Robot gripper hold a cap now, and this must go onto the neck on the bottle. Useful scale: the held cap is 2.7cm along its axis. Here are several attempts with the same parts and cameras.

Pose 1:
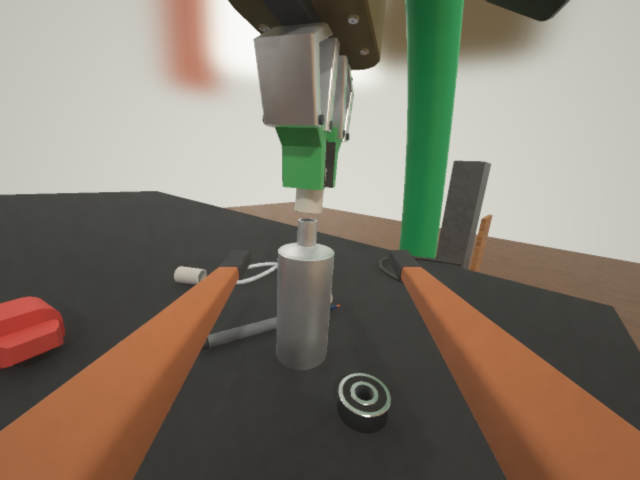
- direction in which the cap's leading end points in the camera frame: [-0.11, 0.97, 0.23]

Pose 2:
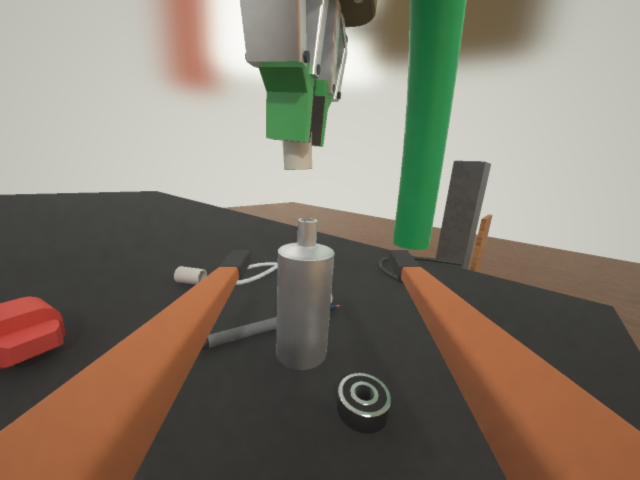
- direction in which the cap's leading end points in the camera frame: [0.03, 0.96, 0.28]

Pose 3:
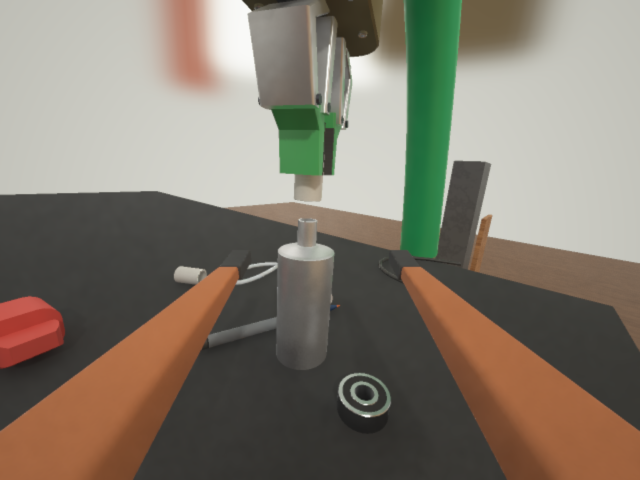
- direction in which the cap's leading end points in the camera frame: [-0.06, 0.96, 0.26]

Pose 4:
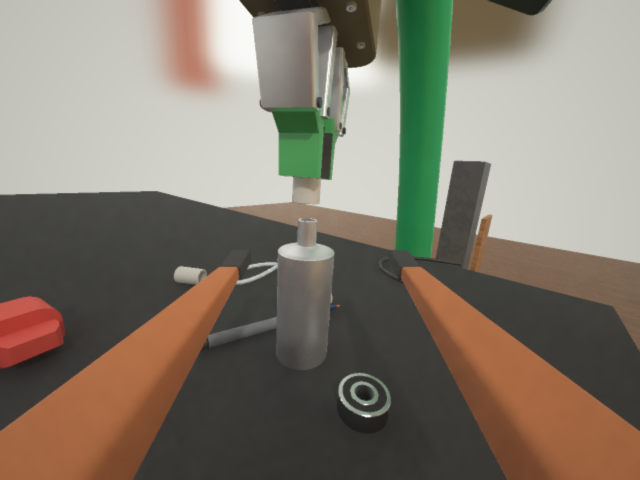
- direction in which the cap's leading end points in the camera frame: [-0.07, 0.98, 0.21]

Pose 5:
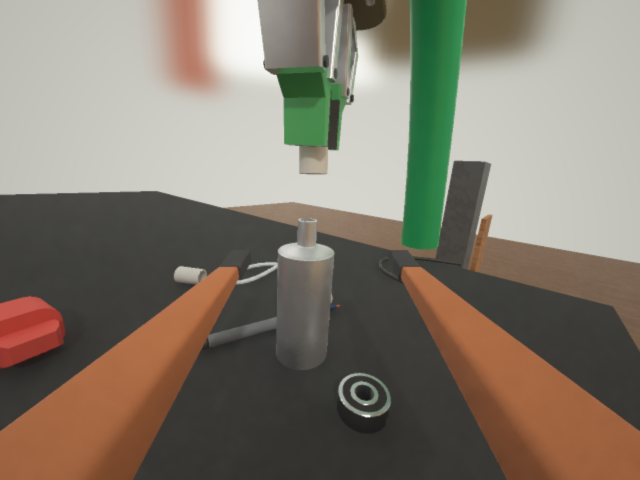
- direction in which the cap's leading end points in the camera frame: [-0.01, 0.98, 0.22]

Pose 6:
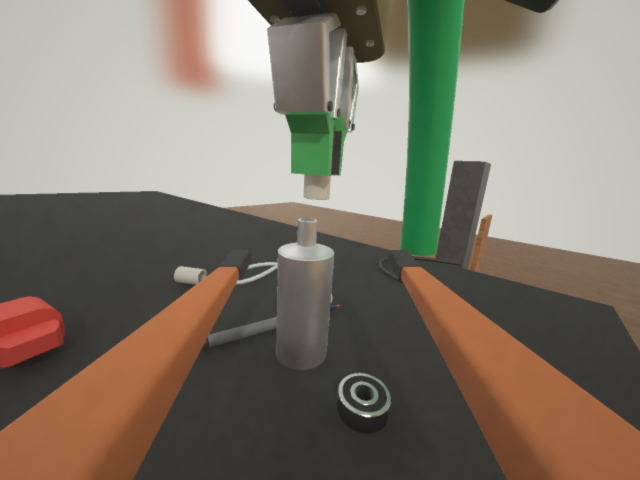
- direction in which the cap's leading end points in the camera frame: [-0.06, 0.96, 0.26]

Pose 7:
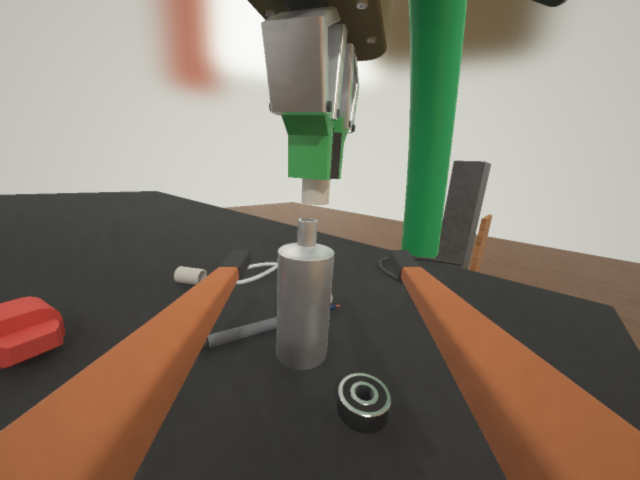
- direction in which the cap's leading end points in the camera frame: [-0.06, 0.96, 0.26]

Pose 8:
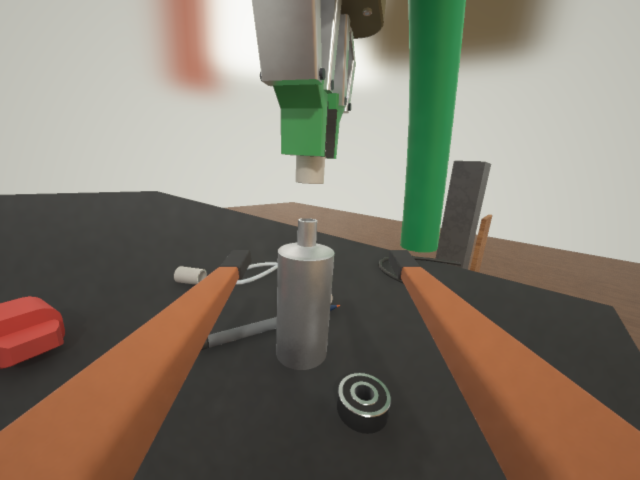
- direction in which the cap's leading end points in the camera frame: [-0.06, 0.96, 0.26]
